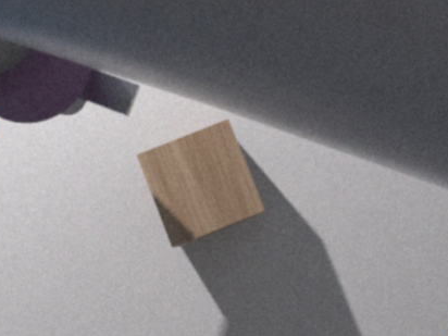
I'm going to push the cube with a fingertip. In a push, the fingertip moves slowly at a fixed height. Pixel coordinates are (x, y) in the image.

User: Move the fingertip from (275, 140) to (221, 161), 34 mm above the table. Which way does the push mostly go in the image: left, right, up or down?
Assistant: left

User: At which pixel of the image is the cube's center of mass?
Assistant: (203, 185)

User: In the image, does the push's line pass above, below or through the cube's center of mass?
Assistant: Above it

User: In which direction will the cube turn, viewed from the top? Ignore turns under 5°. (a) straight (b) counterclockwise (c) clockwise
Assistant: b
